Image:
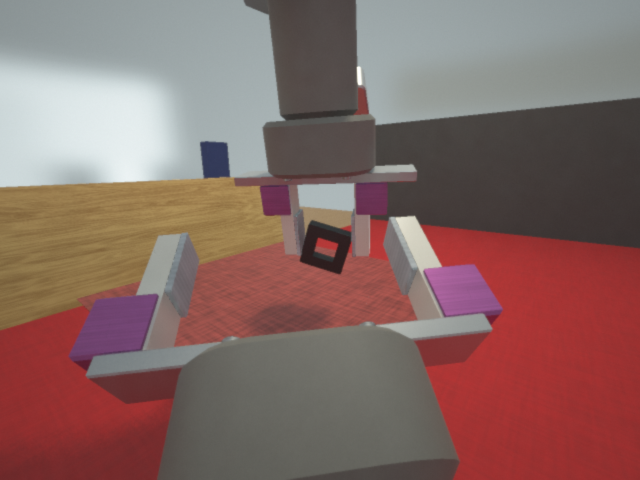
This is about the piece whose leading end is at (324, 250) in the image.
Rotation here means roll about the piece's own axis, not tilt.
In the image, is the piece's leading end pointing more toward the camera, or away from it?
Toward

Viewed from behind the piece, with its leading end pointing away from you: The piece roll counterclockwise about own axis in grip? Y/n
Yes

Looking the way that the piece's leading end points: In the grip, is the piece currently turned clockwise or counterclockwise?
Counterclockwise

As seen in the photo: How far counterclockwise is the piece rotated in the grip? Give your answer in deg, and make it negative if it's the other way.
-18

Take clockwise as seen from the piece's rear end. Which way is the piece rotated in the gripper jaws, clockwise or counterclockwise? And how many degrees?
Counterclockwise, 18°
